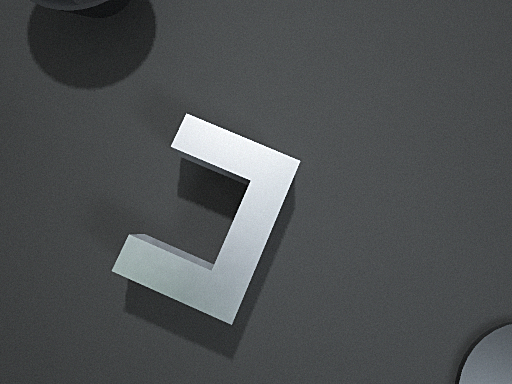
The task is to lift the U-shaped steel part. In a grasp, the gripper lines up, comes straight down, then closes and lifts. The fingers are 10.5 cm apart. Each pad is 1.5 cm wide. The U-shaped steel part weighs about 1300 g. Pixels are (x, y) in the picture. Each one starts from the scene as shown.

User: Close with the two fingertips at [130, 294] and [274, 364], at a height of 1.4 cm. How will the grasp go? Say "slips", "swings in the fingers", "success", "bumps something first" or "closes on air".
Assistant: closes on air

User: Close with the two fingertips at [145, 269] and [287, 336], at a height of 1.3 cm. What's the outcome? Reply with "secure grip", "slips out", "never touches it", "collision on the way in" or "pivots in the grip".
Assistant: collision on the way in
